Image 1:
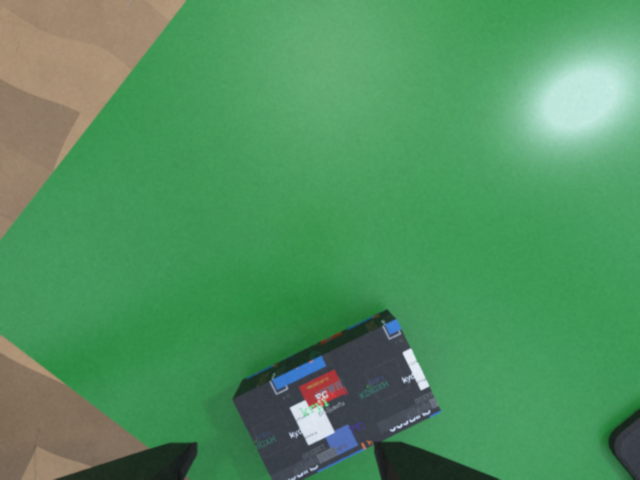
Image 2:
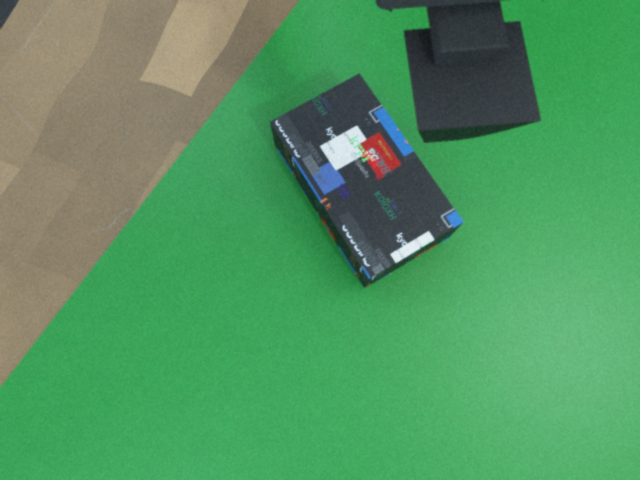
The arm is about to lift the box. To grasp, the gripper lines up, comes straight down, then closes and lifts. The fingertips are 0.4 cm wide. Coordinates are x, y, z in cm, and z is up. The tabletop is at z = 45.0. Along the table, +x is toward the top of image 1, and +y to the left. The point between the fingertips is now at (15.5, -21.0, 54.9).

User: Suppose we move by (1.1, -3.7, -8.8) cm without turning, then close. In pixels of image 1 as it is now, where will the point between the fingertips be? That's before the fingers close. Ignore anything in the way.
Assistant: (365, 345)

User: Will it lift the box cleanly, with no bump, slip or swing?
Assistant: No

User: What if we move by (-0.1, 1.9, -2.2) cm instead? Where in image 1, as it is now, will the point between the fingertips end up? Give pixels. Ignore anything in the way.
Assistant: (242, 420)

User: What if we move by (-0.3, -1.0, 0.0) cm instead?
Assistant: (314, 455)
